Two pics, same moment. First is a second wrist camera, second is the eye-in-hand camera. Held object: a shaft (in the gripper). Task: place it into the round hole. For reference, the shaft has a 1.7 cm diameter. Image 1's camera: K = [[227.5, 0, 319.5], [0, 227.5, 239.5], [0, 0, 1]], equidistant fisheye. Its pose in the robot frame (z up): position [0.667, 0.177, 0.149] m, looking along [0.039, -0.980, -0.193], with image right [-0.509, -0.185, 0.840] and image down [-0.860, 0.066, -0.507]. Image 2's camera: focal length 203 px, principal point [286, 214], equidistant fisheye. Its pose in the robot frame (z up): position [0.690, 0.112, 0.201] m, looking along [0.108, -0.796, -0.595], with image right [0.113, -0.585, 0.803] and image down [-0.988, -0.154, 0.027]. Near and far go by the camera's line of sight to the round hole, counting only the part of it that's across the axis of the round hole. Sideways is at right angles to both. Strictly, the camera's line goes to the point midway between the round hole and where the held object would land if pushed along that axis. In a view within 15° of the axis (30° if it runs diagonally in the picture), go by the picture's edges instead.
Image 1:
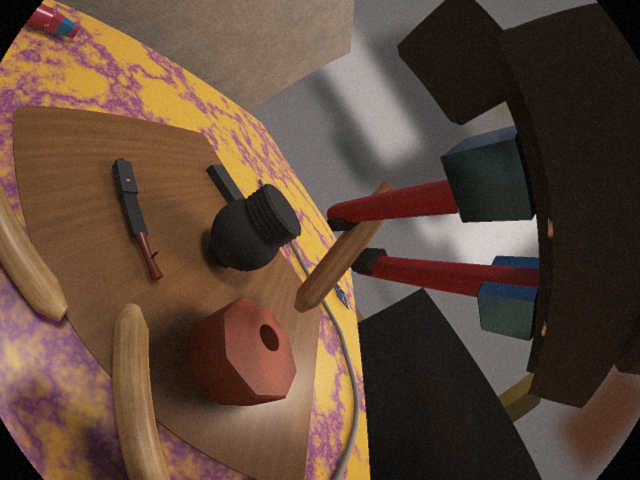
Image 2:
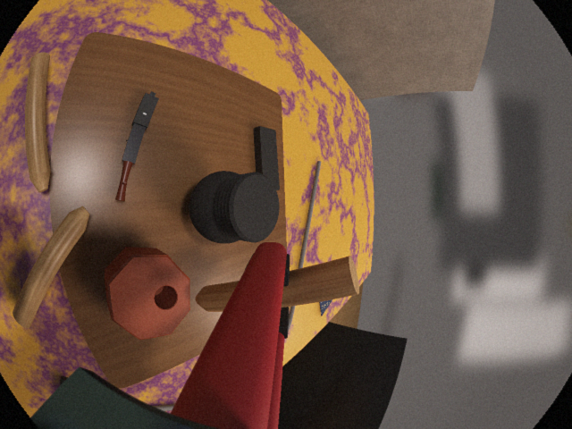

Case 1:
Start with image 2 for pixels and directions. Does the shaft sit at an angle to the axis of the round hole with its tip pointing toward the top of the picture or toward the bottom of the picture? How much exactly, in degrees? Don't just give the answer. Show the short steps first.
Tip at [199, 299]
50 mm back along its center line: [260, 293]
If it were straight, that would be at [252, 330]
The difference has a component of 35.7 px toward the top of the picture
At about 1.89 px/mm, that's 35.7 / 1.89 = 18.9 mm
Its back end leans asin(18.9 / 50) = 22° that way, so its tip points toward the bottom of the picture
Answer: 22° down
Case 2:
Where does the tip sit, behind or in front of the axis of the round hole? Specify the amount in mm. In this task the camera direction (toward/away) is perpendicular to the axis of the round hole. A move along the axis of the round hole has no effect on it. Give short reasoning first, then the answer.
Image 2: tip at [199, 299], round hole at [166, 298]
Image 1: tip at [298, 309], round hole at [270, 337]
Let g be the gap along the axis, d the offset away from image 2's camera, and s the offset downward in image 2
s ≈ -14.6 mm
In image 2 it looks 16.6 mm out along the axis: 0.49 g + 0.87 d + 0.08 s = 16.6
In image 1 it looks 24.5 mm out along the axis: 0.83 g + 0.5 d - 0.24 s = 24.5
Solving: g = 19.7 mm, d = 9.3 mm
Answer: 9.3 mm behind
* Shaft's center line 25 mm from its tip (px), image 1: [322, 280]
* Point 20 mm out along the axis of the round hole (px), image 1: [295, 325]
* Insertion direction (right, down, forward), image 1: [-0.84, 0.51, 0.19]
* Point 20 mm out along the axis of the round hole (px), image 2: [177, 309]
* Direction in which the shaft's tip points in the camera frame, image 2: [-0.87, 0.31, 0.38]
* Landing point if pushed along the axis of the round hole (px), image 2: [186, 290]
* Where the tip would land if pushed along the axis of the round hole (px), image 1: [275, 320]
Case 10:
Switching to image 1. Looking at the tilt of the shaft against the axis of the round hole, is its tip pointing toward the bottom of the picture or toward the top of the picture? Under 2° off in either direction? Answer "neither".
Down
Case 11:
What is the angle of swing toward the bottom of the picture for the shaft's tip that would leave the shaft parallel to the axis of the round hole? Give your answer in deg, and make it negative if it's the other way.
-23
